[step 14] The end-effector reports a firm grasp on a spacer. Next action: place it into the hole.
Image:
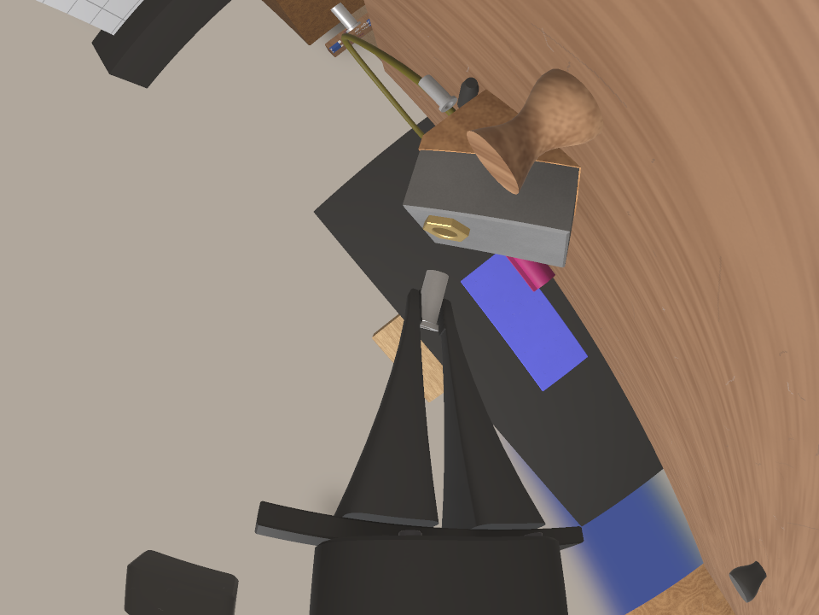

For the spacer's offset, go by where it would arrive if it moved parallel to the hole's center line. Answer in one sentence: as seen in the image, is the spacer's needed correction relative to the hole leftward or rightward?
Its needed correction is leftward.

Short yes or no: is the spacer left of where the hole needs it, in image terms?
No

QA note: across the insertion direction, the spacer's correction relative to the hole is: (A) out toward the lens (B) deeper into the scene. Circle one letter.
B

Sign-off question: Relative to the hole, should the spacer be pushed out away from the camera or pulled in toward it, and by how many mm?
Out away from the camera, 4.7 mm

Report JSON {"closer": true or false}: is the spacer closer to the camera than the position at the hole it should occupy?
{"closer": true}
